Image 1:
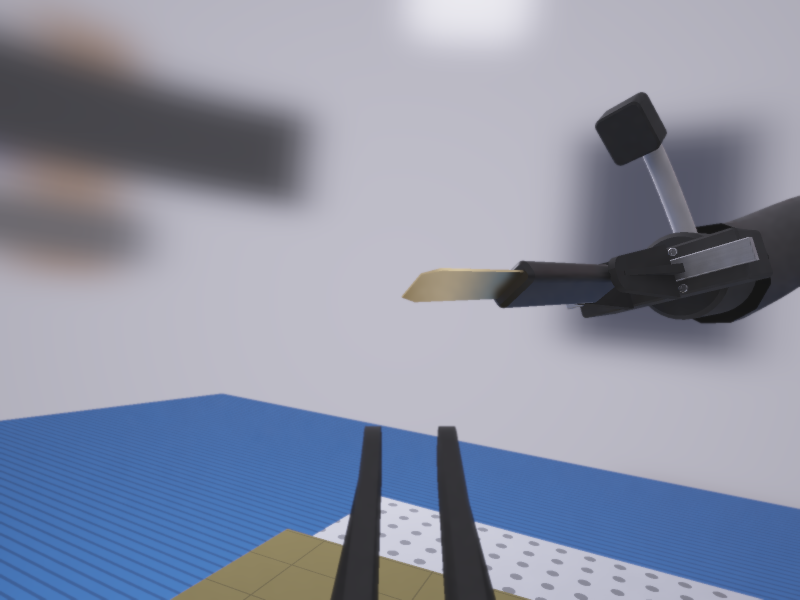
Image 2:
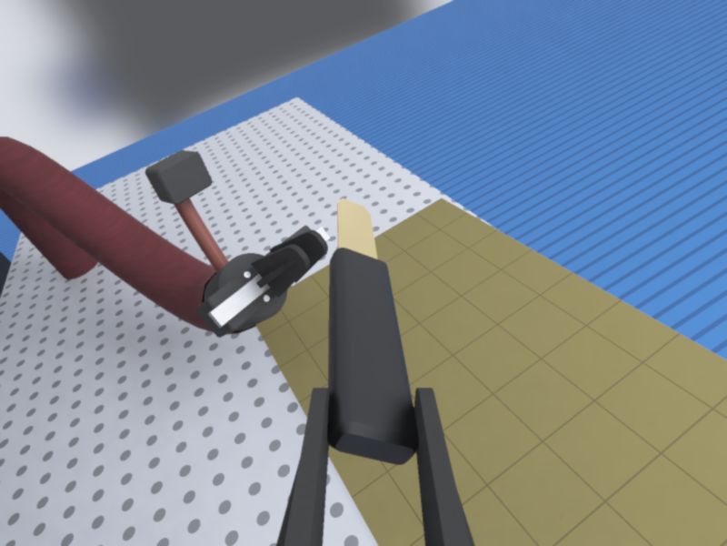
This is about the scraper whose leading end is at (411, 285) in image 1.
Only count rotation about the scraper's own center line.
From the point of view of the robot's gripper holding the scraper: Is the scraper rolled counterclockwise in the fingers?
no
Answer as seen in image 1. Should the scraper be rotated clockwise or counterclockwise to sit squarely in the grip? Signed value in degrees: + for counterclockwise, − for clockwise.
-24.2
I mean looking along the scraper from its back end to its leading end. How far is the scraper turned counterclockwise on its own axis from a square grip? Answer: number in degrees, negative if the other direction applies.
-24.2
